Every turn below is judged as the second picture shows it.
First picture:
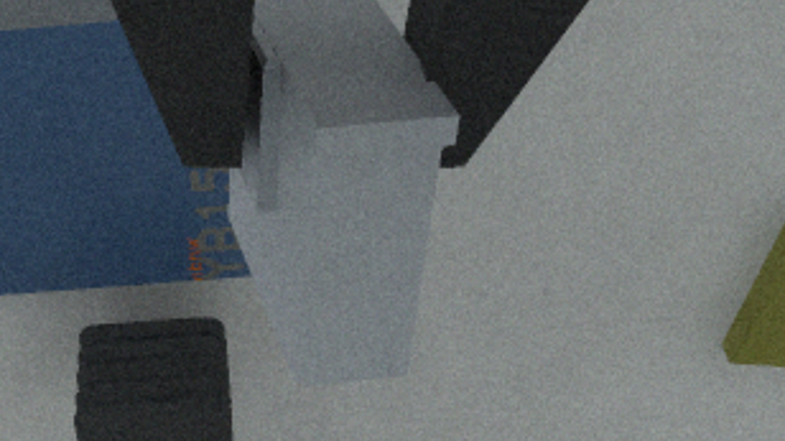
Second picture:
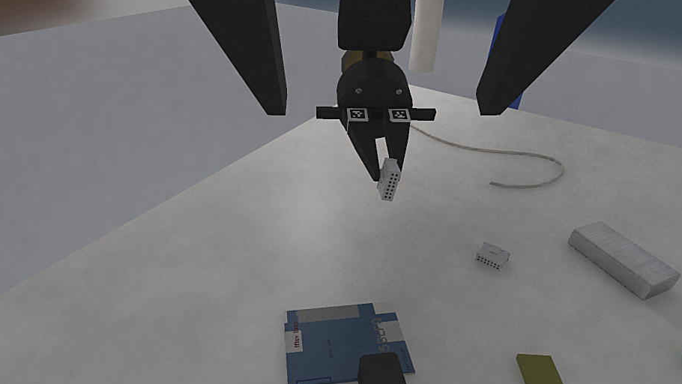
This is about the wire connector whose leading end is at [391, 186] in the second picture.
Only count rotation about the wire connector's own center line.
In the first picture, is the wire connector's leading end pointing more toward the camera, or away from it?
Away
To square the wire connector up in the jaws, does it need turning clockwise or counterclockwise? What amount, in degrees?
Counterclockwise, 10°
